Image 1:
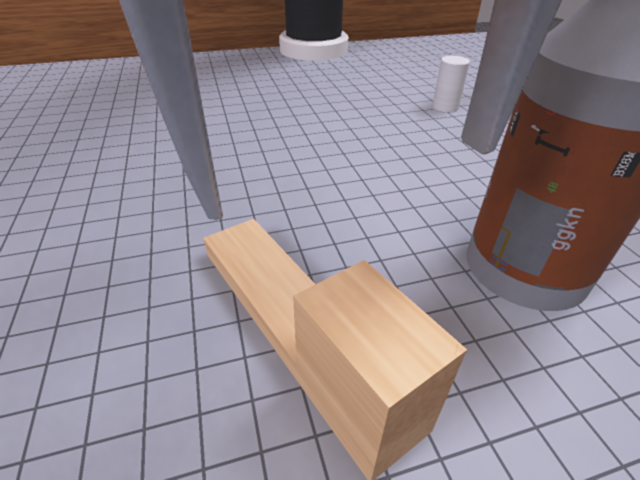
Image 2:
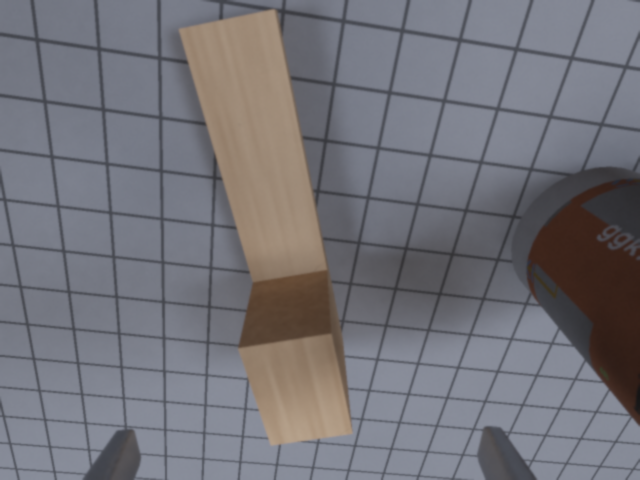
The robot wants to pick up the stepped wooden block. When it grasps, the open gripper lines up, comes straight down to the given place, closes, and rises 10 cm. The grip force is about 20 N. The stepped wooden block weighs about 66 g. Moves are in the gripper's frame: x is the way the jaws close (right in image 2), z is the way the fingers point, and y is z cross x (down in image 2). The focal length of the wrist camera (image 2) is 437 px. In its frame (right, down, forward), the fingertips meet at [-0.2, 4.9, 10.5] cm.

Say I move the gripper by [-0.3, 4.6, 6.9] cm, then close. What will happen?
It's held firmly, and lifts cleanly.

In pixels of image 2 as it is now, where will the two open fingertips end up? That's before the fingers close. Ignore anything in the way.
[208, 379] and [400, 378]

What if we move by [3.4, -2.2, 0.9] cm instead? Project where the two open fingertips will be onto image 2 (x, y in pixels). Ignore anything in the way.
[280, 346] and [623, 345]

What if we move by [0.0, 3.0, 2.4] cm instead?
[181, 444] and [438, 441]
